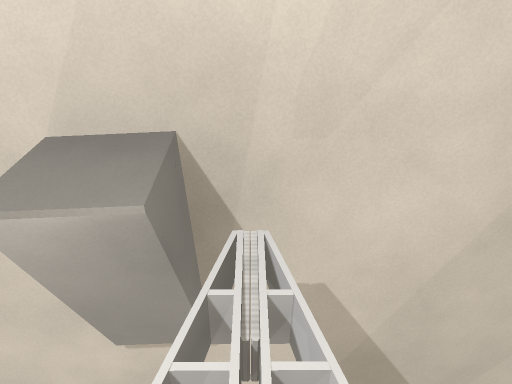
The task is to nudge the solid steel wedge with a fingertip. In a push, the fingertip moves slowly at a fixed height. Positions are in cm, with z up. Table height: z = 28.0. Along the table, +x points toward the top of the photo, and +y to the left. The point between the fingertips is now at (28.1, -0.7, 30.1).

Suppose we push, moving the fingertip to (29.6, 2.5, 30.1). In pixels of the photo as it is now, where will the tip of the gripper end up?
(129, 207)

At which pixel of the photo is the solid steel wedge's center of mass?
(122, 249)

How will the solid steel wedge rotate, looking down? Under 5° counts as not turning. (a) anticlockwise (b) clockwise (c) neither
a

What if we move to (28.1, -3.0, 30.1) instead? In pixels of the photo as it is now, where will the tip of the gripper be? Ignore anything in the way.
(331, 249)

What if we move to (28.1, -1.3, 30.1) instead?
(271, 250)

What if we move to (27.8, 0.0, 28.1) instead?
(229, 217)
